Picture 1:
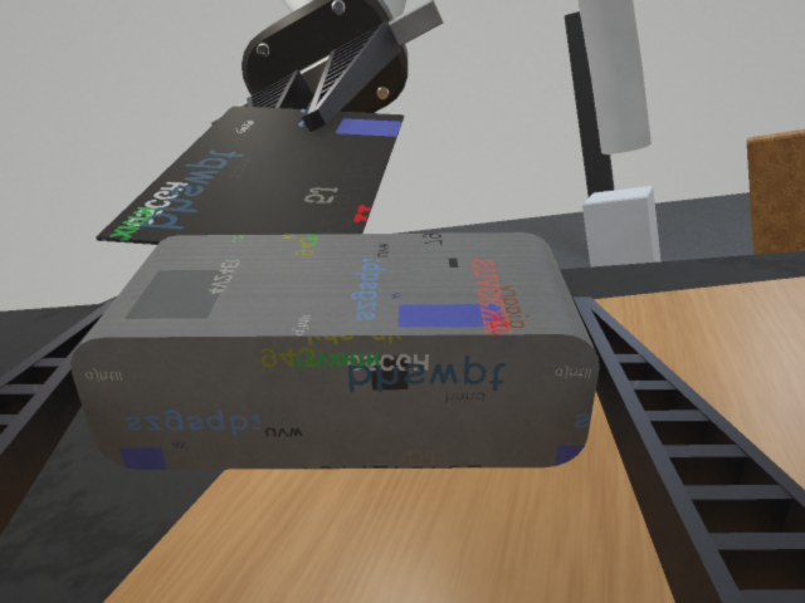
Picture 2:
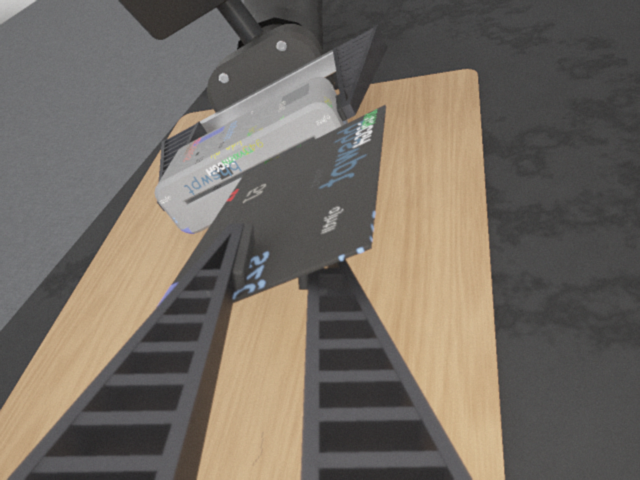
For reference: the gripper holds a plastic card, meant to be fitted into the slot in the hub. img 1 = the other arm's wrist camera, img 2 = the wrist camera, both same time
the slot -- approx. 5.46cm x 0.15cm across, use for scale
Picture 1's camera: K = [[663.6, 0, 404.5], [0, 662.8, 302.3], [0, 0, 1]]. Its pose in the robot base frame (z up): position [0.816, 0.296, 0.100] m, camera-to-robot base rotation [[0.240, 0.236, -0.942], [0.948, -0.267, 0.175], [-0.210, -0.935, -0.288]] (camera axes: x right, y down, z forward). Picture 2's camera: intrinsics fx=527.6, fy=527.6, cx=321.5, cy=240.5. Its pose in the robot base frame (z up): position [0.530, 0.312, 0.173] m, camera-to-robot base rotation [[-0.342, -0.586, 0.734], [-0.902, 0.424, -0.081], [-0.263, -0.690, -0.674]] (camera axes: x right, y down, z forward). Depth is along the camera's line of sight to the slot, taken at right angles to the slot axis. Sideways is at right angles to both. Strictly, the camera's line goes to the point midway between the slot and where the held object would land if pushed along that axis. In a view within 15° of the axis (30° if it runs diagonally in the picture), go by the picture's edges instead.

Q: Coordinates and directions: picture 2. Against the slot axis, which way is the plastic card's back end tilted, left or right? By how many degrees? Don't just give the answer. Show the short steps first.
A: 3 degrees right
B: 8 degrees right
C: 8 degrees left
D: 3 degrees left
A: Tip at (311, 142)
50 mm back along its center line: (280, 211)
If it were straight, that would be at (308, 215)
The difference has a component of 27.9 px left
At about 4.03 px/mm, that's 27.9 / 4.03 = 6.9 mm
Its back end leans asin(6.9 / 50) = 8° that way, so its tip points right
So: C
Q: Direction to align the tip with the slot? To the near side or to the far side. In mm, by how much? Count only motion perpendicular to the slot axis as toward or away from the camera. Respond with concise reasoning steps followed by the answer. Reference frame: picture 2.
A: Picture 2: tip at (311, 142), slot at (248, 172)
Picture 1: tip at (222, 248), slot at (355, 283)
Let g be the gap along the axis, d the offset away from picture 2's camera, and s the offset to the right in picture 2
s ≈ 19.6 mm
In picture 2 it looks -15.4 mm out along the axis: 0.43 g + 0.9 d - 0.11 s = -15.4
In picture 1 it looks 3.3 mm out along the axis: 0.48 g - 0.58 d - 0.66 s = 3.3
Solving: g = 10.2 mm, d = -19.6 mm
So: Far side, 19.6 mm
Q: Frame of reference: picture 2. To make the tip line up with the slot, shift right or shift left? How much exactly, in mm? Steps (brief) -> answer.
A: Tip at (311, 142), slot at (248, 172)
Gap along the axis ≈ 10.3 mm
Pushed straight in, it lands at (311, 131)
Its miss has a component of 55.8 px right
Scale that way ≈ 2.85 px/mm
Offset = 55.8 / 2.85 = 19.6 mm
So: Left, 19.6 mm
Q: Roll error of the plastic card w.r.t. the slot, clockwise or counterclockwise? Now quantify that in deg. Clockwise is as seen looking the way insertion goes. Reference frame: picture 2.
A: Counterclockwise, 2 degrees
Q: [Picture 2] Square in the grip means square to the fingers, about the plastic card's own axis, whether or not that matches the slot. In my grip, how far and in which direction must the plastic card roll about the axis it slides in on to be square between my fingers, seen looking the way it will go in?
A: 28° clockwise
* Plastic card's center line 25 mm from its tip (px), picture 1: (258, 195)
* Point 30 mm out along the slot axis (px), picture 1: (364, 222)
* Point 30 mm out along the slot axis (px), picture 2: (237, 211)
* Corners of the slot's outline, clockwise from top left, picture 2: (186, 201), (311, 138), (313, 141), (188, 204)
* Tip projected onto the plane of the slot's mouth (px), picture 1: (209, 271)
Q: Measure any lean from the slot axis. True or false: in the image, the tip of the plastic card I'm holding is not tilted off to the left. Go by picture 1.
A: False
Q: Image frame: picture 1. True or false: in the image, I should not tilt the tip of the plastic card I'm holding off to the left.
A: True
